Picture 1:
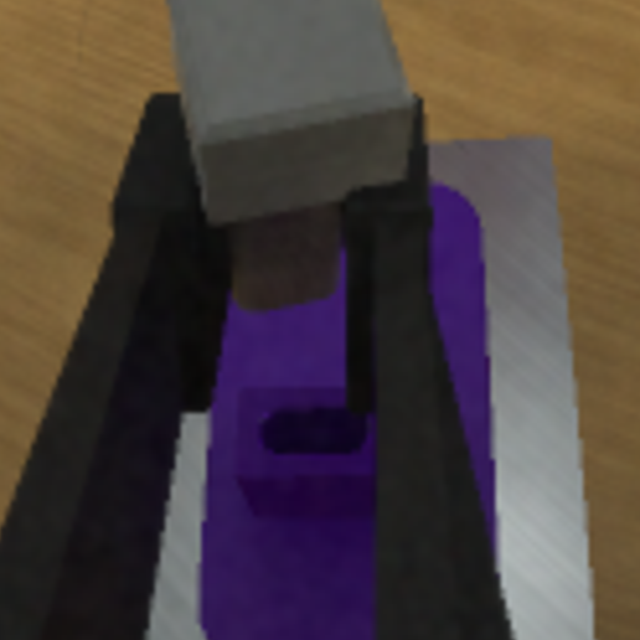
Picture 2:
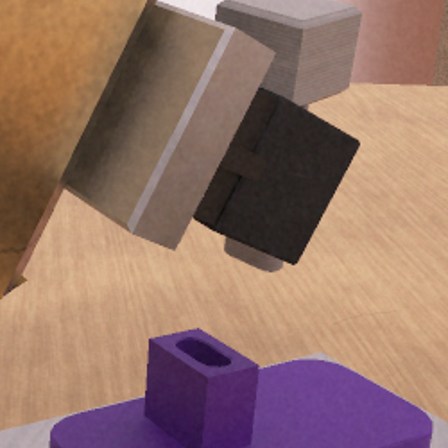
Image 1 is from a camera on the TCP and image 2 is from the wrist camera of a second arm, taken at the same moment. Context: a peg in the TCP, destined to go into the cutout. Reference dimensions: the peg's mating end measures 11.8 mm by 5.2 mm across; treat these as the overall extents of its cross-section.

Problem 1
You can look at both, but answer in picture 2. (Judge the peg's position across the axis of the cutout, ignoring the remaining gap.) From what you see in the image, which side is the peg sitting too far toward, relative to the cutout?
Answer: The right

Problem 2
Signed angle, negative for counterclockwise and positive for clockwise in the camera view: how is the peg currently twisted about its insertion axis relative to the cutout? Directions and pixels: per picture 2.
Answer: -15°

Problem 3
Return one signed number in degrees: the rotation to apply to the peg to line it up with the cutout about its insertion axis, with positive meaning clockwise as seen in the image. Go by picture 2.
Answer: 15

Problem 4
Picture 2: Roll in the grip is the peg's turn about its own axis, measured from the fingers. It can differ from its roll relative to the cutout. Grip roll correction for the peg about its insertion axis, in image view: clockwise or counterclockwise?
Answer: clockwise

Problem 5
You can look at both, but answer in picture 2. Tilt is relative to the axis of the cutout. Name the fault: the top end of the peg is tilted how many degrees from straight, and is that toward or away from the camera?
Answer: 8 degrees toward the camera

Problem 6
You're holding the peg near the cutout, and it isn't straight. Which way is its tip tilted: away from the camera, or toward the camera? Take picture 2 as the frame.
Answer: away

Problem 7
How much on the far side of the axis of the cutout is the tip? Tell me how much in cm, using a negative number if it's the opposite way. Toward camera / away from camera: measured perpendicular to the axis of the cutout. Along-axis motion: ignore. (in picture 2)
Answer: 0.81

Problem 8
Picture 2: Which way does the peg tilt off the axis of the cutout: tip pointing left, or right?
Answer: left

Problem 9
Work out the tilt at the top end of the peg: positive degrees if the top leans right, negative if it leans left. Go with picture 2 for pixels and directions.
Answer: +2°

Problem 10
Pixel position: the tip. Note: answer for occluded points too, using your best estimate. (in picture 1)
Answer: [285, 286]

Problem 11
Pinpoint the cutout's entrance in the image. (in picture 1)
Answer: [313, 430]

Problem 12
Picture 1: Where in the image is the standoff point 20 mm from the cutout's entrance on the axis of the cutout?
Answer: [291, 356]

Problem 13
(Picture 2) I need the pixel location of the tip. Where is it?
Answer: [252, 259]

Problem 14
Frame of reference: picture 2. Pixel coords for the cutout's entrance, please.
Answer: [203, 351]

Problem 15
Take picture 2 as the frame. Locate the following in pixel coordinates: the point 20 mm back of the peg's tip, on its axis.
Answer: [268, 155]

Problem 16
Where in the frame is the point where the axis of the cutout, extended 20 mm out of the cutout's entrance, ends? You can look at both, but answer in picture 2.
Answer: [212, 245]

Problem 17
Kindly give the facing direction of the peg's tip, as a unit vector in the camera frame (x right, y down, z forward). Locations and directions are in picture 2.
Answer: [-0.06, 0.88, 0.47]

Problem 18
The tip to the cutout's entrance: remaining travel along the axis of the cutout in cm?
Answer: 1.53 cm

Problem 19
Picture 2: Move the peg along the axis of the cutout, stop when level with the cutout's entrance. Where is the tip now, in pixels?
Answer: [244, 337]

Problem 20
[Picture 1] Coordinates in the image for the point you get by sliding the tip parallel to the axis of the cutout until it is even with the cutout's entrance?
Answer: [302, 348]
